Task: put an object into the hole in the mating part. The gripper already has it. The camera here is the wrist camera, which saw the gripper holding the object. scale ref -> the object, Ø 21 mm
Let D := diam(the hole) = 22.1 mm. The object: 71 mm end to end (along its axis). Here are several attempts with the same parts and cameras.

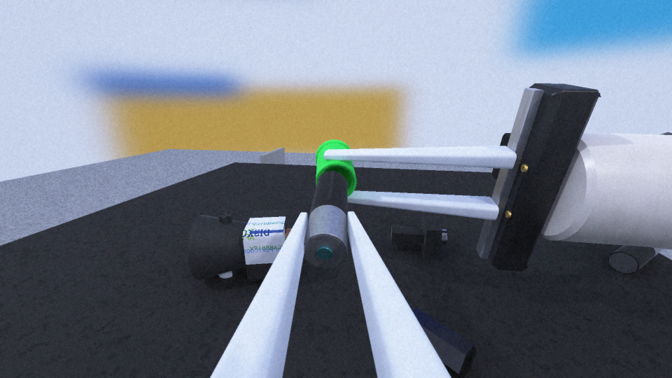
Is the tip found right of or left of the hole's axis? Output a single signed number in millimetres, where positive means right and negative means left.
-2.8
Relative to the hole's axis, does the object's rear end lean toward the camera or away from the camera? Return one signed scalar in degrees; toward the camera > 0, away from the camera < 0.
0
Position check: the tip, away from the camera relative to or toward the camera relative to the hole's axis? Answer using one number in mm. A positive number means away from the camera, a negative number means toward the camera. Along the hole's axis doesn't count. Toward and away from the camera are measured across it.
-0.2
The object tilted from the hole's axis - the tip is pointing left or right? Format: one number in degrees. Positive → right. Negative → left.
4
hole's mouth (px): [336, 182]

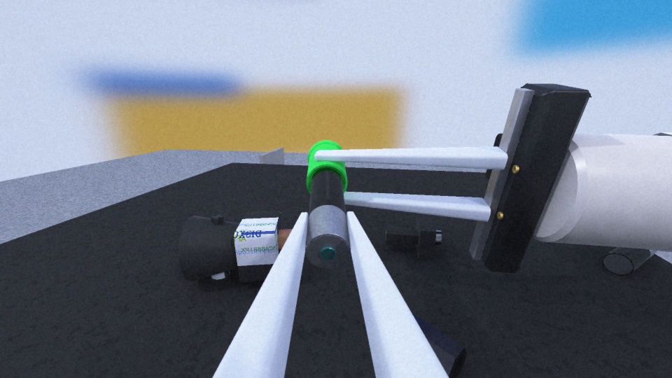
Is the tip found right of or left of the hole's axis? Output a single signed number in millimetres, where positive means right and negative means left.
0.0
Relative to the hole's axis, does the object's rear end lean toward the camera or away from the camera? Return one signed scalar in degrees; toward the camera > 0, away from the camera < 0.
0
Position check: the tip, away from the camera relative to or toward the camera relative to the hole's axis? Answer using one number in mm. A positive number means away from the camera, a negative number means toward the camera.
0.0
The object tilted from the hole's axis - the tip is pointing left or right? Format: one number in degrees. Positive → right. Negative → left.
0
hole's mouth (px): [326, 183]

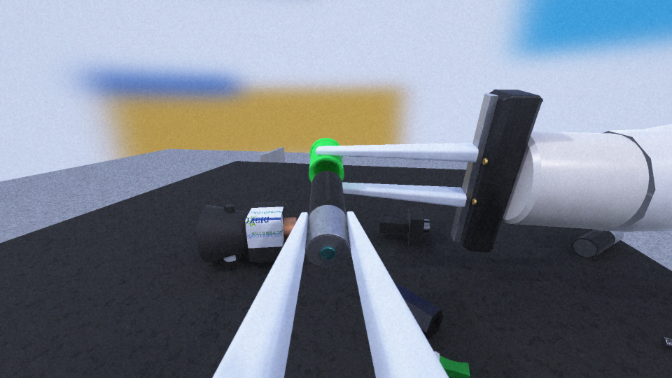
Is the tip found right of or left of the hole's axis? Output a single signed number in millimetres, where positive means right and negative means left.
0.3
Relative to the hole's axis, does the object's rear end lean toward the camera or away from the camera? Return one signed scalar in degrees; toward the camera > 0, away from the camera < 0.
0
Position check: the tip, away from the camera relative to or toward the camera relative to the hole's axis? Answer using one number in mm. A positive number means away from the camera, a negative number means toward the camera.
-7.4
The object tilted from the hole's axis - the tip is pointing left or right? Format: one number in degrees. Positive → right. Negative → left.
0
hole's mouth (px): [326, 174]

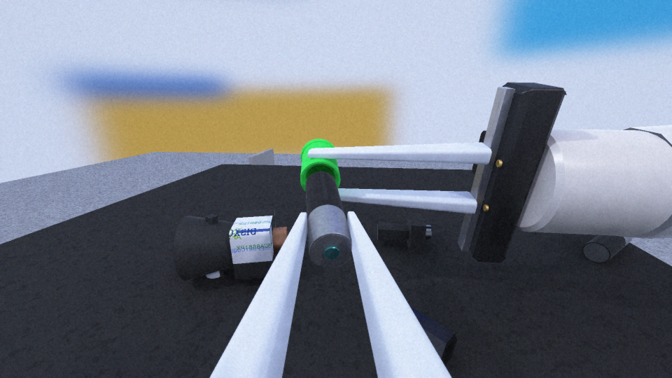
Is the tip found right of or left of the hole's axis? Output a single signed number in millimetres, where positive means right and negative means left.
0.0
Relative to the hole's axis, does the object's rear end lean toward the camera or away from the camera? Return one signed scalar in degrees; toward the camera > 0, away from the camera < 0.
0
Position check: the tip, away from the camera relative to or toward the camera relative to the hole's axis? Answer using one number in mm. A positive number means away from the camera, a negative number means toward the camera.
-0.3
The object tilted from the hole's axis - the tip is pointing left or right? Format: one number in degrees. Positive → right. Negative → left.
-3
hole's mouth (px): [320, 180]
